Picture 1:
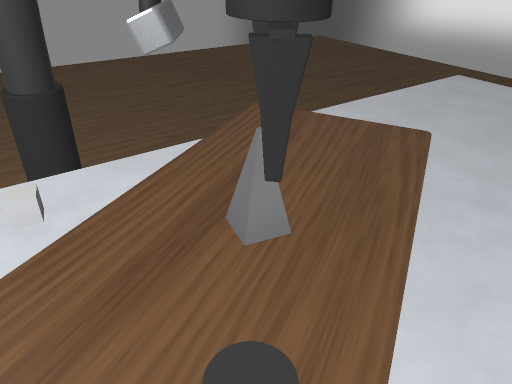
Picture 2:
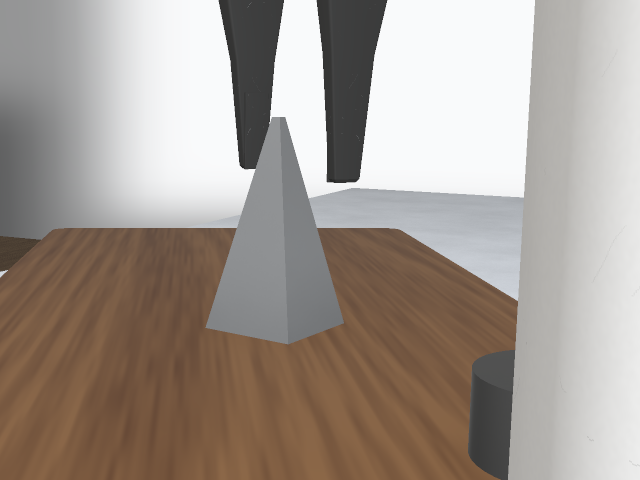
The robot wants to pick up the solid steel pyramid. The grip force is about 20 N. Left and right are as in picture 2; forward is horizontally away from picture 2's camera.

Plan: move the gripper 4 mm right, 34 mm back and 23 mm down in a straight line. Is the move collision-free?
No.
